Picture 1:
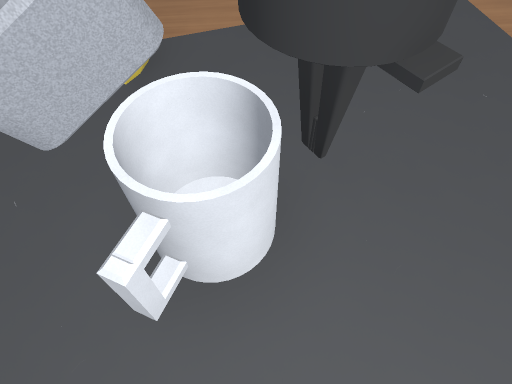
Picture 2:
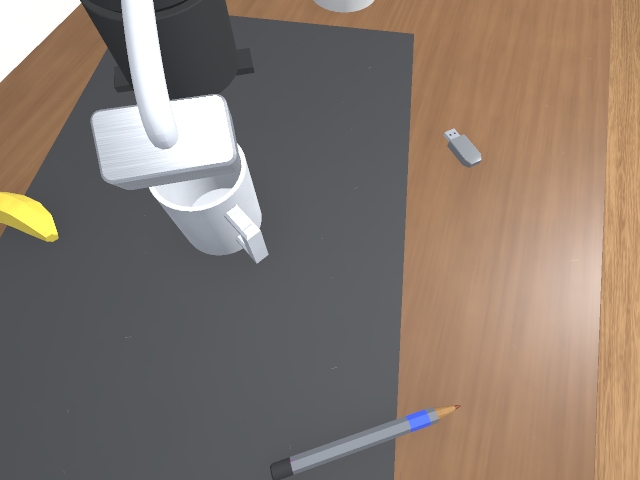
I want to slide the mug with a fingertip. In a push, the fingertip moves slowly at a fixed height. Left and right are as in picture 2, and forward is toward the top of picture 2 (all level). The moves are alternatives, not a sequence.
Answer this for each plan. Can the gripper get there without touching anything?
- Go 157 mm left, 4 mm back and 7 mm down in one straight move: Yes
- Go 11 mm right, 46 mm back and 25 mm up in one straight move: No
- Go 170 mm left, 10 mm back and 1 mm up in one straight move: Yes
